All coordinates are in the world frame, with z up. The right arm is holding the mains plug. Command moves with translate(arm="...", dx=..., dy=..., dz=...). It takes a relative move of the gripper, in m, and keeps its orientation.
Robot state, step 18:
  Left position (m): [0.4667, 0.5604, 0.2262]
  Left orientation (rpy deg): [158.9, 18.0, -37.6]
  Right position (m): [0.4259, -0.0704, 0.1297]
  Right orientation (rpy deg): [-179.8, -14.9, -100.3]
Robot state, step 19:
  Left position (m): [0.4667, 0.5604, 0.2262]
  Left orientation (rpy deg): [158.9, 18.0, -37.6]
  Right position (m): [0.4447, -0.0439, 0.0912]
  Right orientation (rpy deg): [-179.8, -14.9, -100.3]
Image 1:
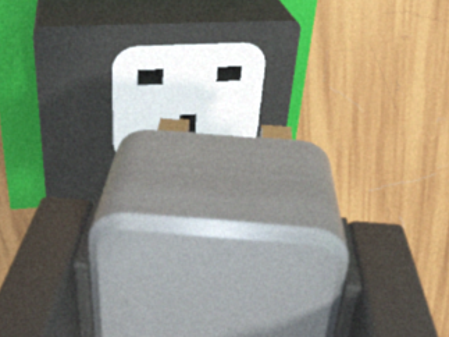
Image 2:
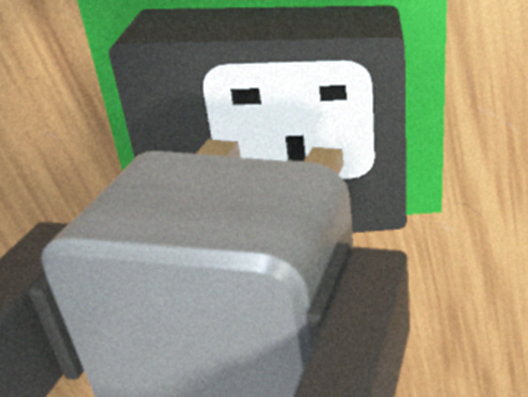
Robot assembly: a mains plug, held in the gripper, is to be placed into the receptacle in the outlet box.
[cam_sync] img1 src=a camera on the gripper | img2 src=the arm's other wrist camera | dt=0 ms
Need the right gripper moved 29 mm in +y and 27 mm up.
translate(arm="right", dx=0.0000, dy=0.0290, dz=0.0270)
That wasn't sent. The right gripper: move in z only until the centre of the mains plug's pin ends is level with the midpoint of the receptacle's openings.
translate(arm="right", dx=0.0000, dy=0.0000, dz=-0.0361)
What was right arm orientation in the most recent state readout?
[-179.8, -14.9, -100.3]
